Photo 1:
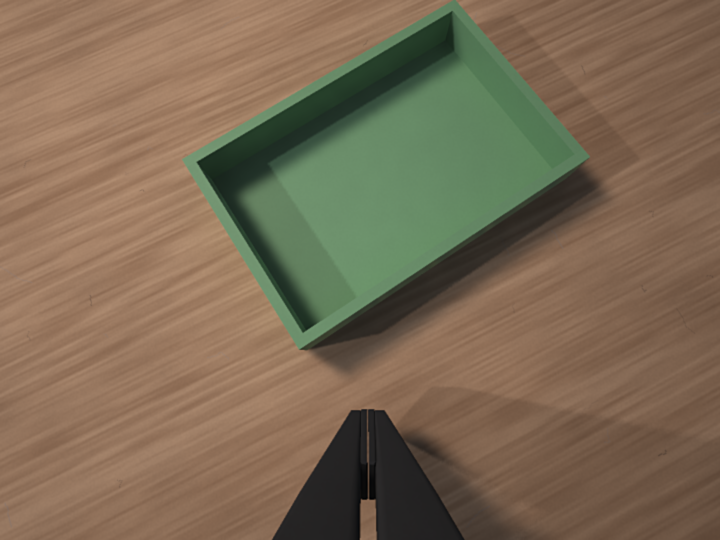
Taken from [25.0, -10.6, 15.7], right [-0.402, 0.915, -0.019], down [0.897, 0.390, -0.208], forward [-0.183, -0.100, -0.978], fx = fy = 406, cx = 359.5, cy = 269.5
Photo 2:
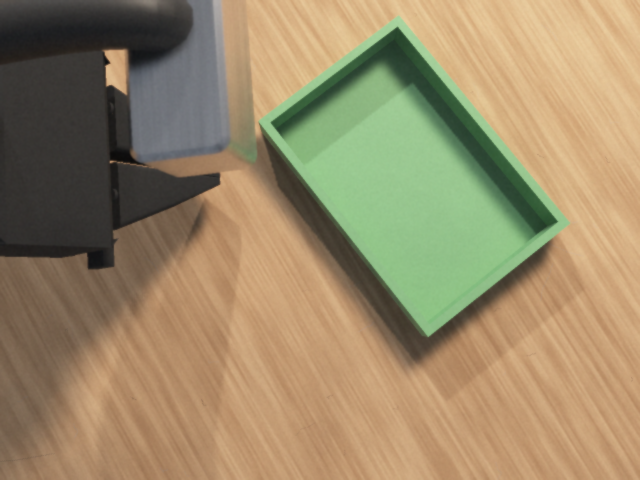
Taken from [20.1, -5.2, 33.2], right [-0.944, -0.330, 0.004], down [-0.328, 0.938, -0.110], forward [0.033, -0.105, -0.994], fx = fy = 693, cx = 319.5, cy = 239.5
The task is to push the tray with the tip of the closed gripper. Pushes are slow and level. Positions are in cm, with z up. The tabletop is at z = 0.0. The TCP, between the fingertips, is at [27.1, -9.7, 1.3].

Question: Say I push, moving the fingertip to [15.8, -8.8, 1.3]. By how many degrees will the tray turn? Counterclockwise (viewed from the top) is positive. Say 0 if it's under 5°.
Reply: 18
